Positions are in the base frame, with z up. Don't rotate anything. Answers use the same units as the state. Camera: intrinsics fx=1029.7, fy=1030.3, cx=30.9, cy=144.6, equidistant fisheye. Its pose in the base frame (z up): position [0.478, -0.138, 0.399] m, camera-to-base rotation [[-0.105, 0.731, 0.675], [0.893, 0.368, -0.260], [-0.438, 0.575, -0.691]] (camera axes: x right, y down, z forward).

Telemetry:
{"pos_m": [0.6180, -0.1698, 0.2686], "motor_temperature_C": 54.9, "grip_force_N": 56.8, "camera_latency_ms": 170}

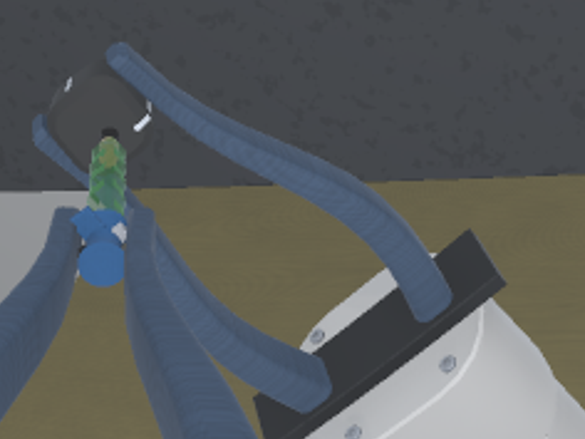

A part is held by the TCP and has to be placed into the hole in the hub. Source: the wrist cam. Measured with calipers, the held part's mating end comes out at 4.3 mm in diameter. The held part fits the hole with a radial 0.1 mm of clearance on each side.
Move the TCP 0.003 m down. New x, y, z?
[0.6180, -0.1698, 0.2656]
